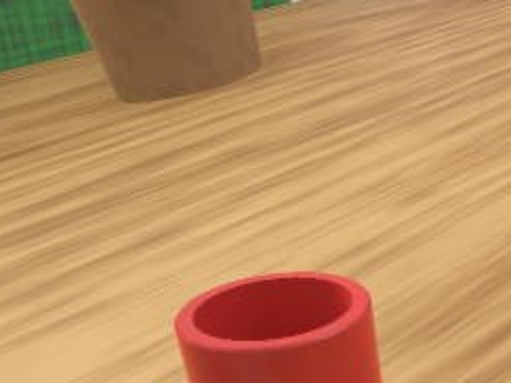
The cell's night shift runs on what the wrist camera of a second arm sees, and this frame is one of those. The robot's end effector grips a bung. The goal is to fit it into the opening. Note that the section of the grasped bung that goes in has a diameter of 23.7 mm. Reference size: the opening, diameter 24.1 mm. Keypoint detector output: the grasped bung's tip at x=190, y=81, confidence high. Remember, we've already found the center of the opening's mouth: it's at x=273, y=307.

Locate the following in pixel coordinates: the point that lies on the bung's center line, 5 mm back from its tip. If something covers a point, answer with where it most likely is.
x=177, y=39
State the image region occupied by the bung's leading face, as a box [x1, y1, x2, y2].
[117, 61, 261, 102]
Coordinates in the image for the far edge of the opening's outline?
x=266, y=279
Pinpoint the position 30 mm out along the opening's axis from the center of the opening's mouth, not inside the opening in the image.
x=232, y=95
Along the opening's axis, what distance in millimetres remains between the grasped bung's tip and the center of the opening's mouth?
32 mm
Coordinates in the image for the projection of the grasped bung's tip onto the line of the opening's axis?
x=229, y=77
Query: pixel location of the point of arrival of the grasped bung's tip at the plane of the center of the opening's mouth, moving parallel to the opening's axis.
x=239, y=311
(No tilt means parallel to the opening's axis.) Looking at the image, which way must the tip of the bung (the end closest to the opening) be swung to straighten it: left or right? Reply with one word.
left
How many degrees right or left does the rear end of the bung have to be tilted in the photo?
6.3° right.
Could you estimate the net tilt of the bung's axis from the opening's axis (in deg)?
6.3
